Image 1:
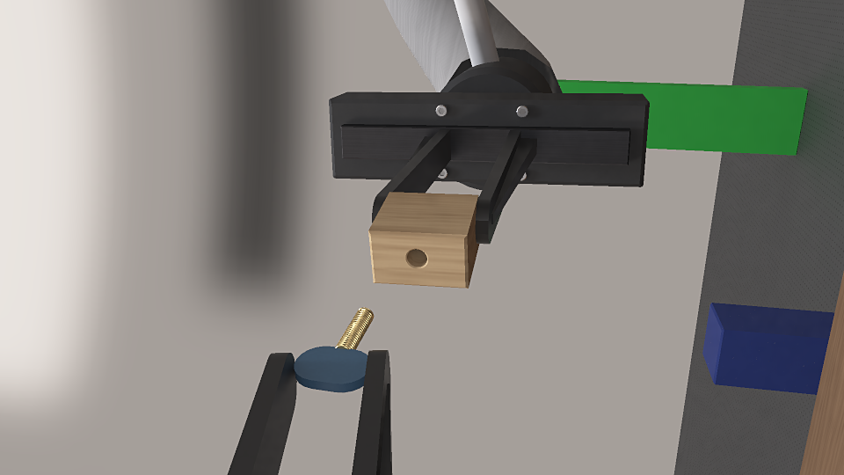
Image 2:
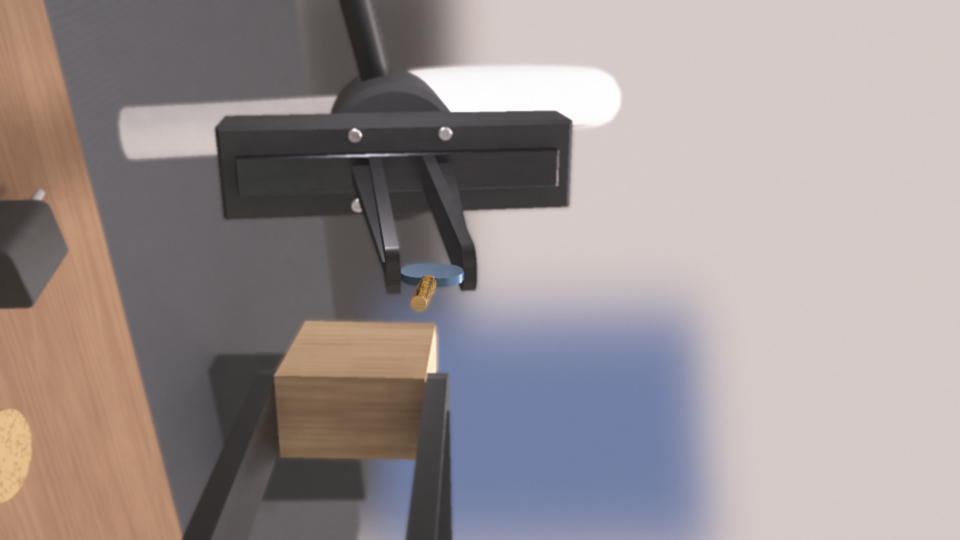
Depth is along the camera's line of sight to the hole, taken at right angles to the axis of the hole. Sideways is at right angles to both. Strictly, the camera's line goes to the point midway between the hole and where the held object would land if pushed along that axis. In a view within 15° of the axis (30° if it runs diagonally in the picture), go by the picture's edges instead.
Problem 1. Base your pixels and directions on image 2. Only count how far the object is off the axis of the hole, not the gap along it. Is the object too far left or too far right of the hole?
right

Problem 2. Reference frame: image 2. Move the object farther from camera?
Yes

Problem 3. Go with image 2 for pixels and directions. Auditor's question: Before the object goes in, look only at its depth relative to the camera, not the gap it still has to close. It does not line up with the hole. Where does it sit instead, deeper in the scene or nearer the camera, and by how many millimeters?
Nearer the camera, 2.1 mm

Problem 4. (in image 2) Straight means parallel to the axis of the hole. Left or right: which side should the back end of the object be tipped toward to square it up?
Left
